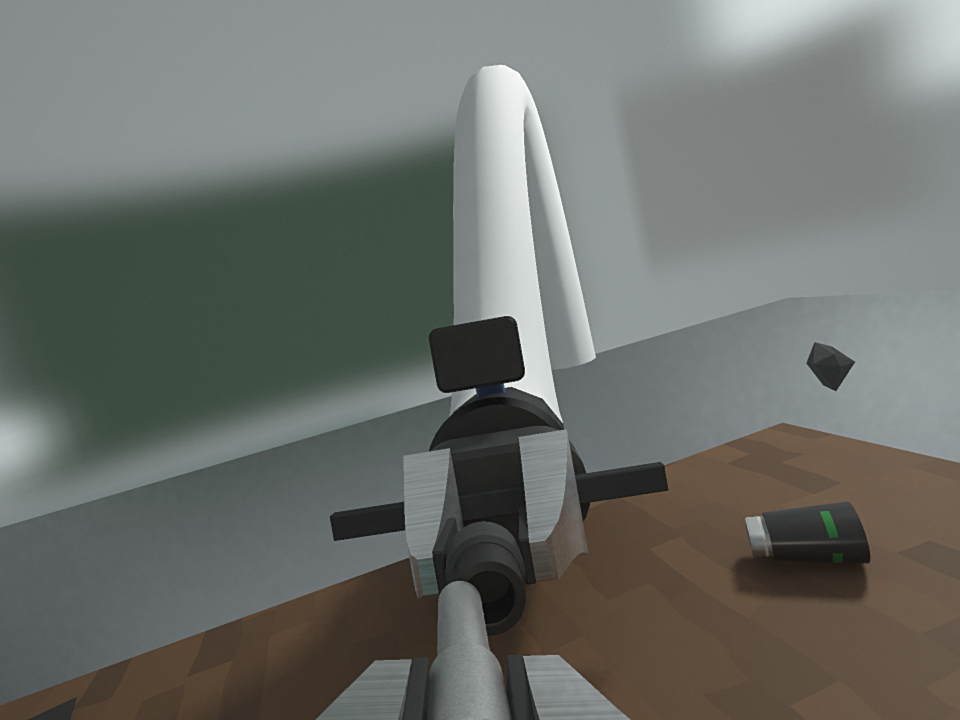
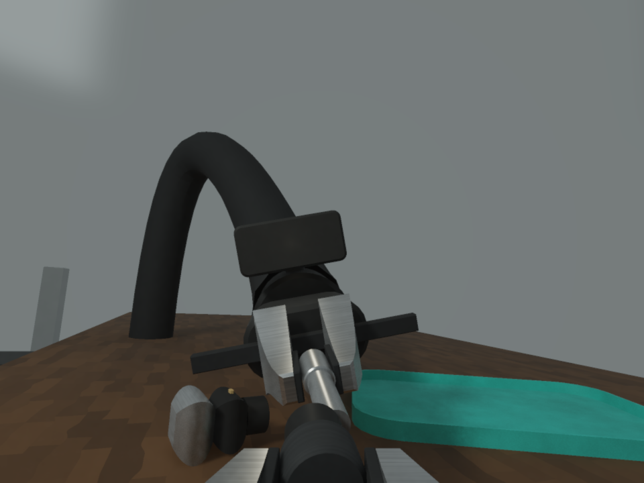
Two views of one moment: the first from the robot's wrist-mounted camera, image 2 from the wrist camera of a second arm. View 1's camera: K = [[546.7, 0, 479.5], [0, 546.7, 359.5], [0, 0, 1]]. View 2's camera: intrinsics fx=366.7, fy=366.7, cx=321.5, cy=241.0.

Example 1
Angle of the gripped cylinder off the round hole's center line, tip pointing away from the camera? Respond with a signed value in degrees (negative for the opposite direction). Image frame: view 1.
2

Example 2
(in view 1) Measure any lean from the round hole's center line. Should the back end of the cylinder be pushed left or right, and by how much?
Left, 2°

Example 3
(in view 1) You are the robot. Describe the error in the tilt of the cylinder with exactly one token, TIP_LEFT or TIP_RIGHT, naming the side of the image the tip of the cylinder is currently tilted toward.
TIP_LEFT
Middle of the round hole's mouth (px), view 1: [488, 598]
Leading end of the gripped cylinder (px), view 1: [459, 602]
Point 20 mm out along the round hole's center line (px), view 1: [496, 649]
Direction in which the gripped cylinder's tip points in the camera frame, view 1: [-0.07, 0.04, 1.00]
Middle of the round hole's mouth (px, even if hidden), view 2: [313, 431]
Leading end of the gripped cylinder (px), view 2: [335, 425]
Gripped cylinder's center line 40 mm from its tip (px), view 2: [315, 370]
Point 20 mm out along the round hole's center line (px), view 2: [307, 399]
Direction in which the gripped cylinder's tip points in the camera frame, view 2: [0.15, 0.03, -0.99]
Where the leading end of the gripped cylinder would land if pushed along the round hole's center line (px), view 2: [335, 427]
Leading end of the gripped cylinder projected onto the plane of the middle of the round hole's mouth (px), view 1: [459, 600]
